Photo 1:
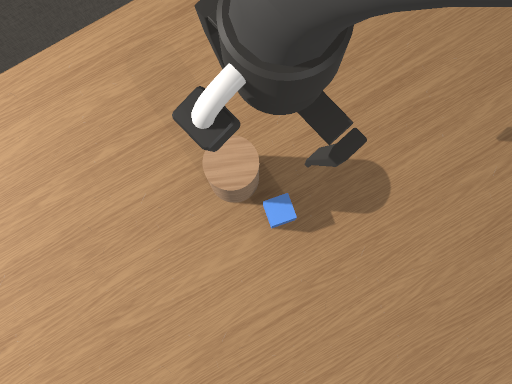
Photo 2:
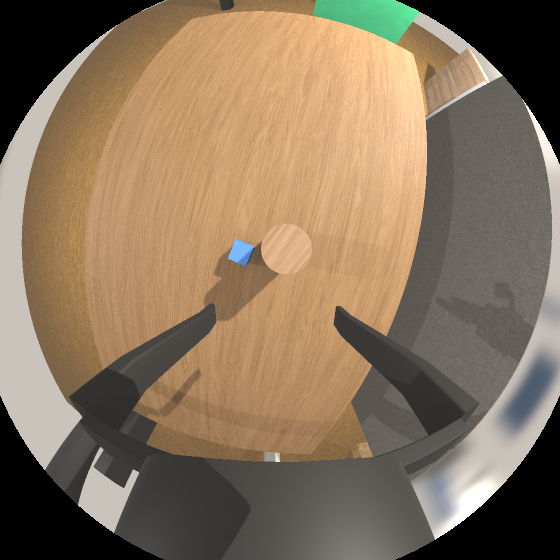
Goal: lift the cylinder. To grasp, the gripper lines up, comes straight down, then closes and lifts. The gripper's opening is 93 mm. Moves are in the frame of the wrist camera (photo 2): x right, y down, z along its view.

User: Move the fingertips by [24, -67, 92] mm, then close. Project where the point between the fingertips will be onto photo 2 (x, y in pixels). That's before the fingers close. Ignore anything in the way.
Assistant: [296, 247]

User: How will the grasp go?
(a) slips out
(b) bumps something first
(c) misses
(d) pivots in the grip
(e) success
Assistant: e

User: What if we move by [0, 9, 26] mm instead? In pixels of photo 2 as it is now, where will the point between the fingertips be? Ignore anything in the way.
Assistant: [276, 319]

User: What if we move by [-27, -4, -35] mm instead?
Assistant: [227, 319]

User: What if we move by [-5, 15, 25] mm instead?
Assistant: [270, 327]

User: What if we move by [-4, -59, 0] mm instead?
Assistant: [269, 238]

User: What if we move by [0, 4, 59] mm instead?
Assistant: [276, 309]

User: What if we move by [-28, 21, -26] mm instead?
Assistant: [231, 352]

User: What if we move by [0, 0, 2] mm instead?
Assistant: [275, 315]

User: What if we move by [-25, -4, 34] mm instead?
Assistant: [249, 304]
